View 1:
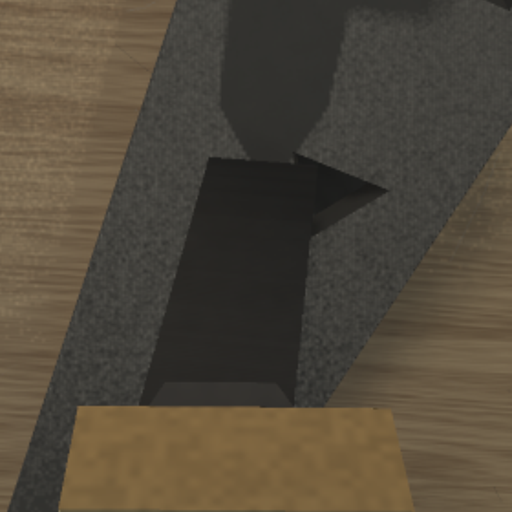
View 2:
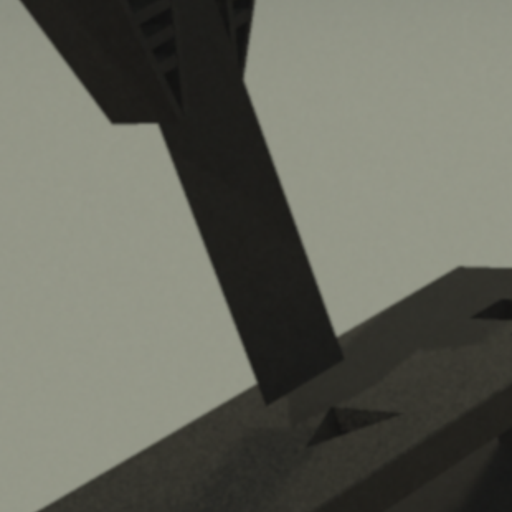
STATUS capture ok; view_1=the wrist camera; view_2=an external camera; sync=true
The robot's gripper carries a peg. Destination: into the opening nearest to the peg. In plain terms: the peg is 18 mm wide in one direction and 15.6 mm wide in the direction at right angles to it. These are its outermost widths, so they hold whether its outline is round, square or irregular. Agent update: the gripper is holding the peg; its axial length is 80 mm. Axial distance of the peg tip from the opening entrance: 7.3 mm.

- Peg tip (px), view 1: (261, 187)
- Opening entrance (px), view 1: (328, 195)
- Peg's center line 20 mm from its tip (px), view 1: (248, 262)
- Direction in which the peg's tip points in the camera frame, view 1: [0.14, -0.68, 0.72]
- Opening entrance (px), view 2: (346, 422)
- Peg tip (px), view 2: (289, 378)
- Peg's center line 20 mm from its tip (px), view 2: (251, 277)
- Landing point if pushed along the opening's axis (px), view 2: (300, 416)
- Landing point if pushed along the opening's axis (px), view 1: (265, 166)
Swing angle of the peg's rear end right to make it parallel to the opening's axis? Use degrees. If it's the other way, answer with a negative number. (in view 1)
2
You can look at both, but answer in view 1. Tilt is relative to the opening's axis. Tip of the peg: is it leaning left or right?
Right.
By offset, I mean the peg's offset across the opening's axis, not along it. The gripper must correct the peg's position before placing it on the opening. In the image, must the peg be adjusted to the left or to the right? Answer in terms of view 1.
To the right
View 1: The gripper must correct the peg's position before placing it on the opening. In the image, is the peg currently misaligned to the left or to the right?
To the left
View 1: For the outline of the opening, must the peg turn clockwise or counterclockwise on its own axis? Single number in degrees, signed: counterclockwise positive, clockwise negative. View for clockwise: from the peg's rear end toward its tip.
-20
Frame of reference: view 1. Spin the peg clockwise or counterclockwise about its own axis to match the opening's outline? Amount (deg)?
Clockwise, 20°
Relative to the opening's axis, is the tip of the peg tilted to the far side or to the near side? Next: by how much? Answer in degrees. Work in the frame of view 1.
Near side, 5°
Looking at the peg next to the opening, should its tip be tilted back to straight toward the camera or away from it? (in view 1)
Its tip should be tilted back away from the camera.
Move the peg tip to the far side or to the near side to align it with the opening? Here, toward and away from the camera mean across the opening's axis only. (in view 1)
Far side
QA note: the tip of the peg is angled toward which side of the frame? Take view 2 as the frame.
Right
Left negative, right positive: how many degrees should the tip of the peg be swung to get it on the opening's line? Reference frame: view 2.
-4°
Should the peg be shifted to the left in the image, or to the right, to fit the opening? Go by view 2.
It should be shifted to the right.
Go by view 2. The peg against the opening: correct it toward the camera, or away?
toward the camera
